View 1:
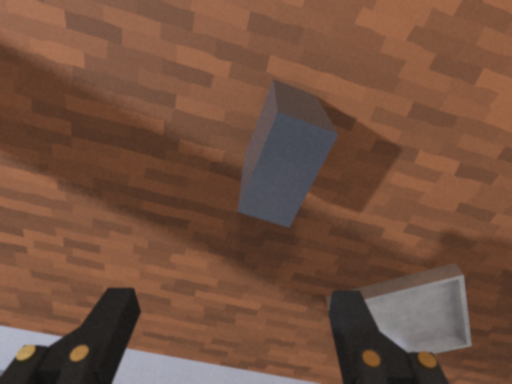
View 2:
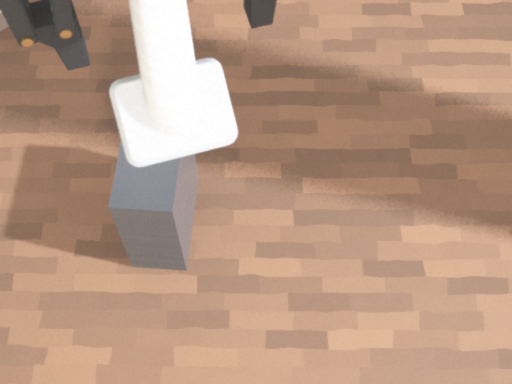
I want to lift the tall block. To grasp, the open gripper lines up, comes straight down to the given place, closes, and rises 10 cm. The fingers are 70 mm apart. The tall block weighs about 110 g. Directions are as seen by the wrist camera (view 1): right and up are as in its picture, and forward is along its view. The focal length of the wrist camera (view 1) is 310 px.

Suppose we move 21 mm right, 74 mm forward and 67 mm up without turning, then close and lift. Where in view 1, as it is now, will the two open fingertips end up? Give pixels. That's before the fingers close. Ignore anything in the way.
(219, 146) and (336, 147)

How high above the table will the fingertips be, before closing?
36 mm

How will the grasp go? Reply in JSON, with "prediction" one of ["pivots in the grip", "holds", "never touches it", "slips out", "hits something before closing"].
{"prediction": "holds"}
